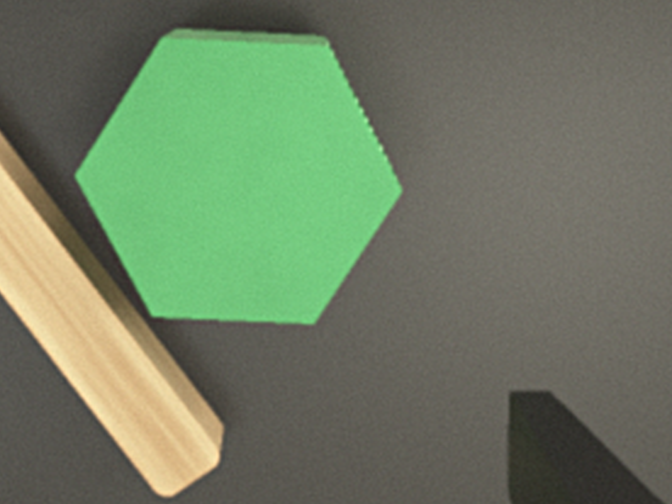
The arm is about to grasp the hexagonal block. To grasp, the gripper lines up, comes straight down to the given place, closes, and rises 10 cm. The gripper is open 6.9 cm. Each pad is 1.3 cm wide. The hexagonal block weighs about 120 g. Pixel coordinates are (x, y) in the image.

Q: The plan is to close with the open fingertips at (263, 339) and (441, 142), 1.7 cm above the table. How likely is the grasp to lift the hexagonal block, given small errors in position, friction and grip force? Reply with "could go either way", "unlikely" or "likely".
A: could go either way
